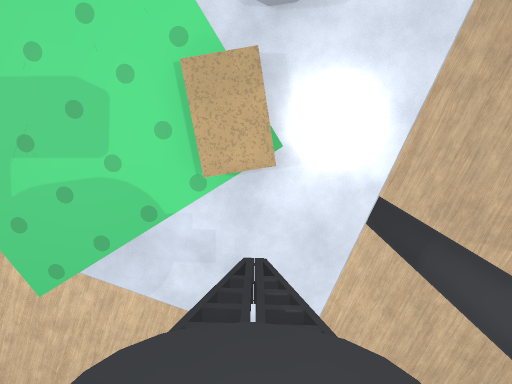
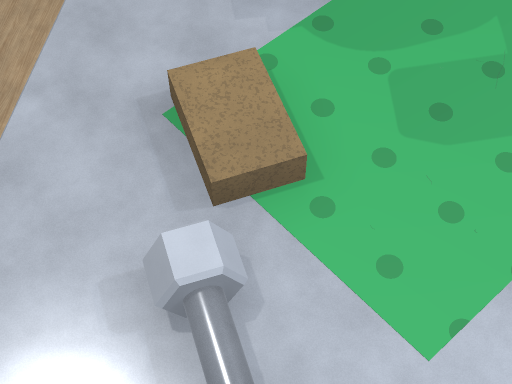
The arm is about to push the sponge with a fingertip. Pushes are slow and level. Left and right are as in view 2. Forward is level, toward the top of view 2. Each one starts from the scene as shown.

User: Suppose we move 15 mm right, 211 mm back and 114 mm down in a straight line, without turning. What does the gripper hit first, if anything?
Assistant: The dumbbell

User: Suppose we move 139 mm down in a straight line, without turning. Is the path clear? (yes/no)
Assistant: yes

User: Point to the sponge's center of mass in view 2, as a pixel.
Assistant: (235, 123)

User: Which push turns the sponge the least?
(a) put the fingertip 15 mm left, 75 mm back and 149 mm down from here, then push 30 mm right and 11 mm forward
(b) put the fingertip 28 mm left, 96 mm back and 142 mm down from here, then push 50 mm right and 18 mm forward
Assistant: (b)

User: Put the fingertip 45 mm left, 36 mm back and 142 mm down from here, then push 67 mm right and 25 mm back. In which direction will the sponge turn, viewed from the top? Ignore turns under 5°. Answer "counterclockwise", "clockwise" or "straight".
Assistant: clockwise

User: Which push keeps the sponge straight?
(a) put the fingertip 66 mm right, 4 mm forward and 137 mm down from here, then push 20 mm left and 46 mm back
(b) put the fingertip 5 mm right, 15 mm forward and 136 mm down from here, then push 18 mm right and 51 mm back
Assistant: (b)

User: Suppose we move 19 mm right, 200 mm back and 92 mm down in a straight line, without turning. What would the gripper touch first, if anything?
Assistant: Nothing

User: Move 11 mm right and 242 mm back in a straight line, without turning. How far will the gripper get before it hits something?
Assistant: All the way
